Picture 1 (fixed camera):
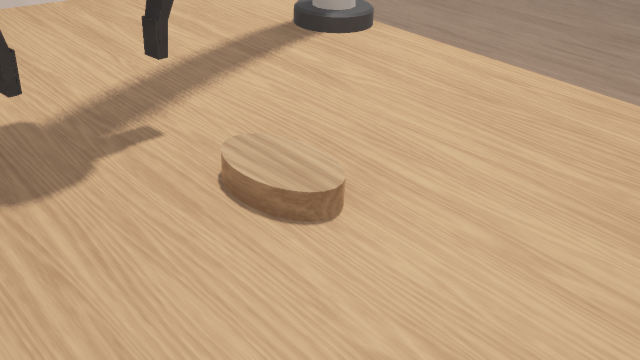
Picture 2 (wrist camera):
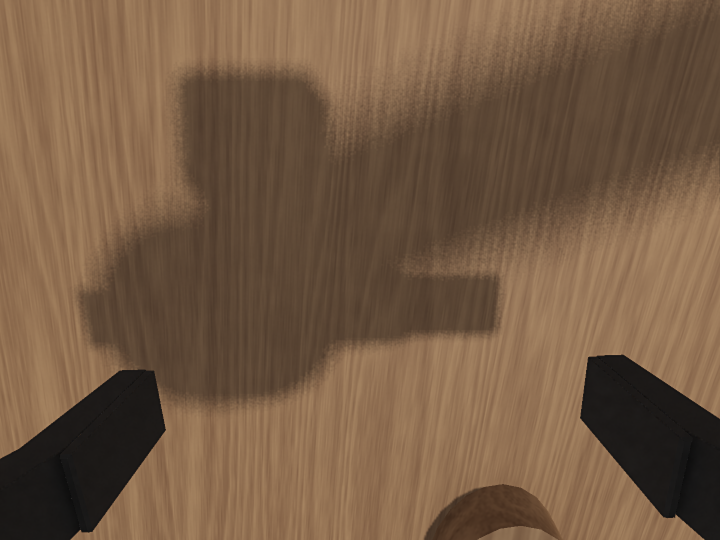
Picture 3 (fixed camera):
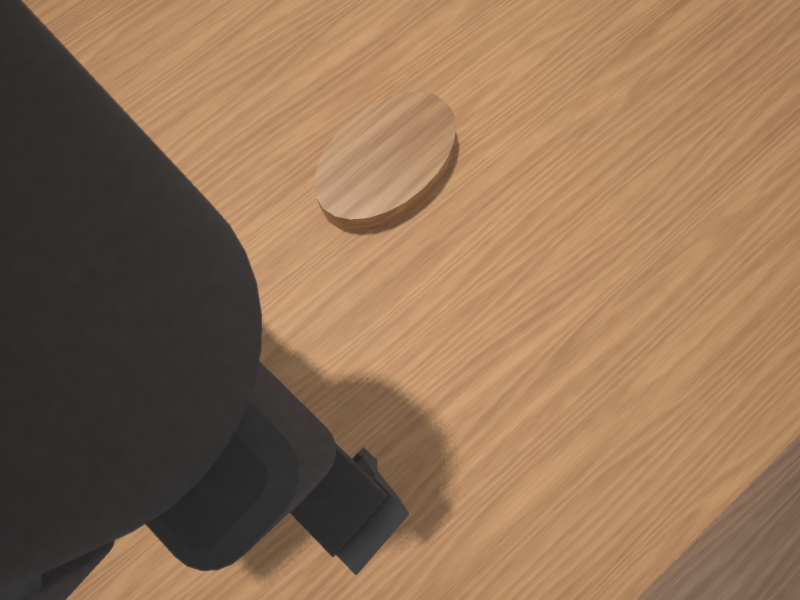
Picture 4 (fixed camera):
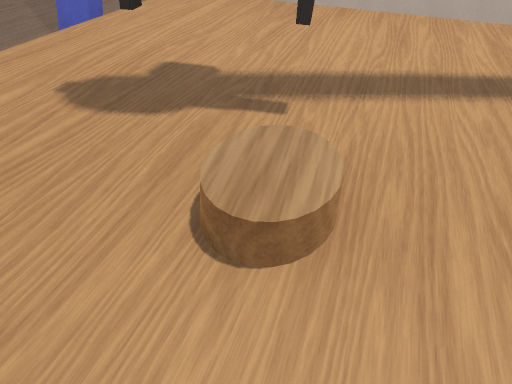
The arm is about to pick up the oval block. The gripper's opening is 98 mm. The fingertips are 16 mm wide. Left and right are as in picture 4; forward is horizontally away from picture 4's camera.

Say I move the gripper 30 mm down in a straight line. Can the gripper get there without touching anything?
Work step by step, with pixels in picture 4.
Path of the gripper's tip: (216, 14) to (215, 63)
Height above the table: 55 mm to 25 mm
Nothing is in the way.
Answer: Yes
